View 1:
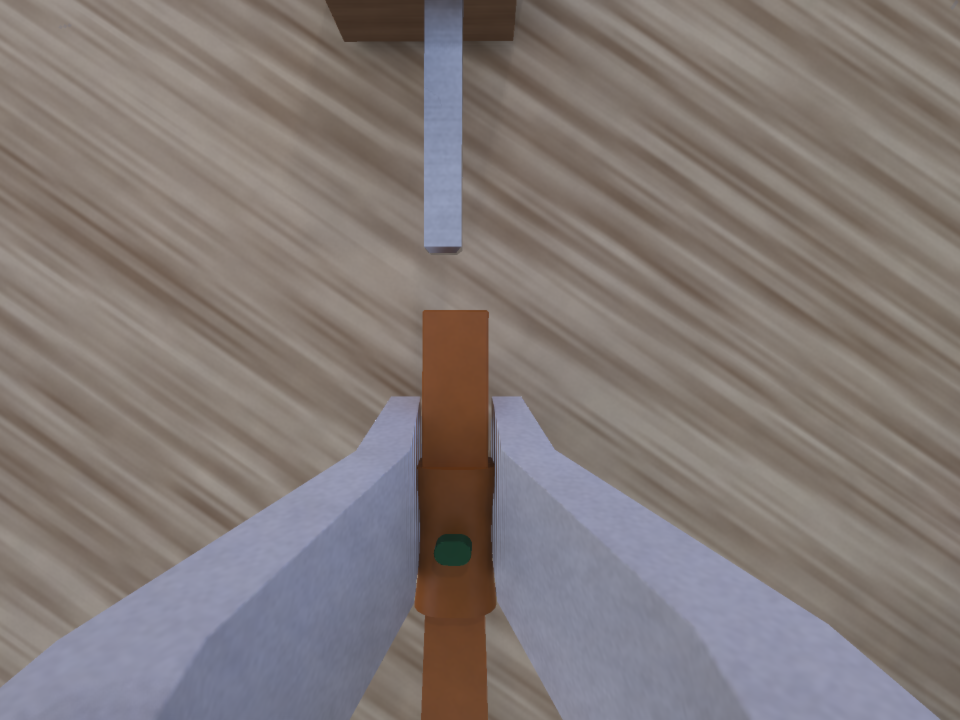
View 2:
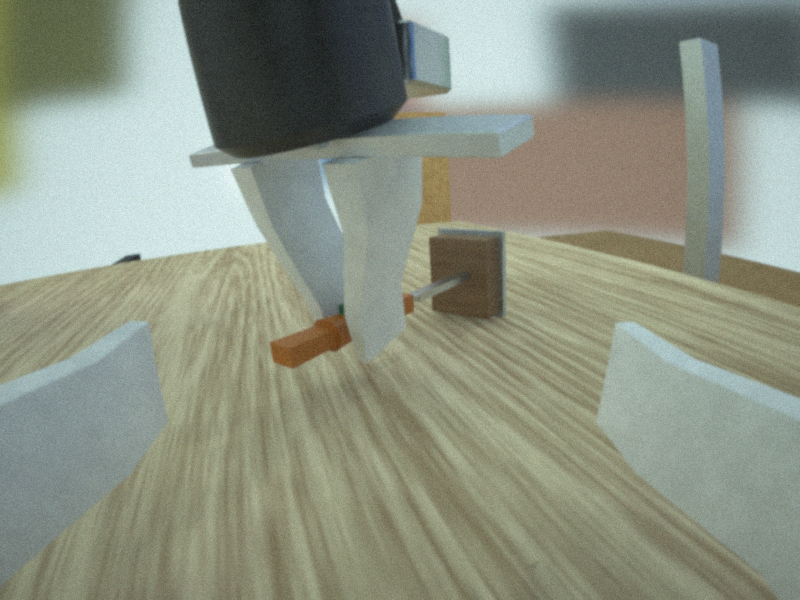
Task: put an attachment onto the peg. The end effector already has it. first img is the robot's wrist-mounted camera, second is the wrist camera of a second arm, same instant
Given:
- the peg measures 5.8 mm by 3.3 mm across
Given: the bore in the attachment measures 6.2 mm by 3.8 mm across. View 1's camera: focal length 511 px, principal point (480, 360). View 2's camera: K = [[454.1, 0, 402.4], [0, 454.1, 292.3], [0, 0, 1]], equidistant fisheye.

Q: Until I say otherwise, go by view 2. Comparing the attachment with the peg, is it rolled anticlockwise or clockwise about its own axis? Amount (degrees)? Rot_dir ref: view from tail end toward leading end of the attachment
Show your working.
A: Across its leading end, its midline runs from (403, 292) to (405, 310)
Matched to the peg, that would run from (403, 292) to (405, 310)
So it's rolled about 0°
=> 0 degrees
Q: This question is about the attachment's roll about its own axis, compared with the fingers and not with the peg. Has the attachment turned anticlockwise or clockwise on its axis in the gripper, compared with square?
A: Anticlockwise
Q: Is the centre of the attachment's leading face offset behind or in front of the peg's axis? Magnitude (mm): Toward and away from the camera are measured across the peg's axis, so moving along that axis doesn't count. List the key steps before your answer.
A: View 2: leading end at (404, 301), peg at (413, 298)
View 1: leading end at (456, 311), peg at (443, 253)
Let g be the gap along the axis, d the offset away from view 2's camera, and s the offset downward in view 2
s ≈ -0.1 mm
In view 2 it looks 3.8 mm out along the axis: 0.63 g + 0.77 d = 3.8
In view 1 it looks 8.7 mm out along the axis: 0.98 g + 0.1 d + 0.17 s = 8.7
Solving: g = 9.2 mm, d = -2.6 mm
=> In front, 2.6 mm
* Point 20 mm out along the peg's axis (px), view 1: (443, 382)
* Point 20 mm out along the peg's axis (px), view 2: (383, 310)
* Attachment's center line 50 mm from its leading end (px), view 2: (314, 340)
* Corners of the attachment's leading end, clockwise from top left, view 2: (394, 291), (413, 294), (414, 311), (395, 308)
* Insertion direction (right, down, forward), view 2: [0.60, -0.25, 0.76]
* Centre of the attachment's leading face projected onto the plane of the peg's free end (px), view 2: (417, 295)
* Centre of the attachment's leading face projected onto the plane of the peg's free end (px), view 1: (457, 252)
